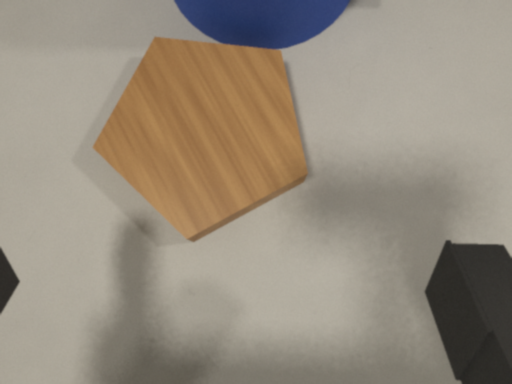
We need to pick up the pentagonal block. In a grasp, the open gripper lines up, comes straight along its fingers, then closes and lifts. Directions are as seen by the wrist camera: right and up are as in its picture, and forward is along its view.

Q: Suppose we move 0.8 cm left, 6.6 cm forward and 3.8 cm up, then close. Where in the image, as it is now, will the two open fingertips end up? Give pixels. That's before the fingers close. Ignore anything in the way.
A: (88, 132) and (338, 136)

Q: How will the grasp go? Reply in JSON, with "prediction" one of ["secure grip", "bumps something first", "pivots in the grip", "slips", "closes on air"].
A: {"prediction": "secure grip"}

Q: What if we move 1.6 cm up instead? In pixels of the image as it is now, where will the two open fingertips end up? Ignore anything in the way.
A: (7, 185) and (434, 193)
